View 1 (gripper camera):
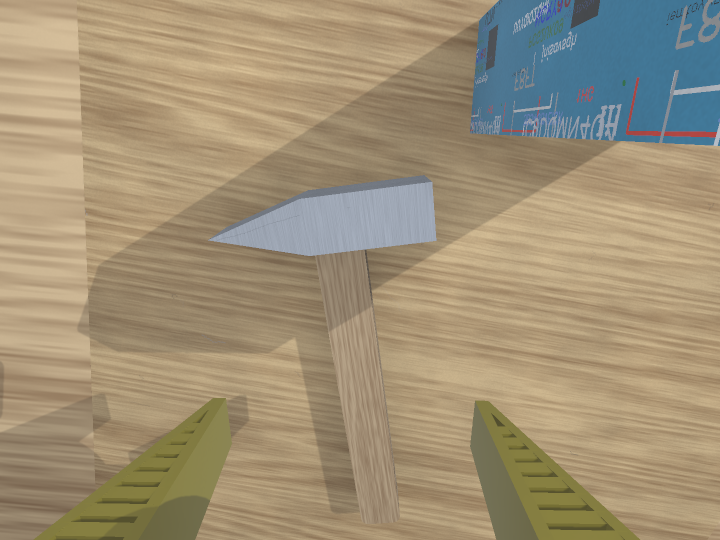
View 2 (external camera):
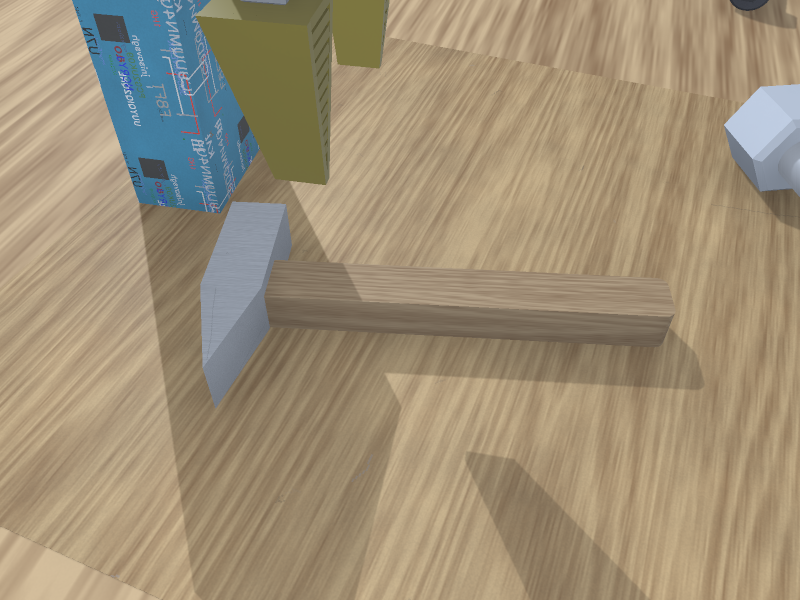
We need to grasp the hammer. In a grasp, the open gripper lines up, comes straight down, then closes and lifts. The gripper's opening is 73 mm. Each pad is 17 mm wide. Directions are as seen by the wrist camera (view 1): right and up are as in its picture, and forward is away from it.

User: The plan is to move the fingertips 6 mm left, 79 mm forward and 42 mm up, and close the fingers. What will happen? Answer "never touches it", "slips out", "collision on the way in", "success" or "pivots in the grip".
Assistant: success

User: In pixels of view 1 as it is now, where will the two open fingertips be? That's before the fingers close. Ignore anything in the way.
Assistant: [267, 276] and [415, 277]

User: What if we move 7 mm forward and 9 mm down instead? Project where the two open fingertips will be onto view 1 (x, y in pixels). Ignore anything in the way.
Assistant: [236, 441] and [465, 444]

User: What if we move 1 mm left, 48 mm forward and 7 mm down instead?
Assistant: [262, 395] and [437, 397]
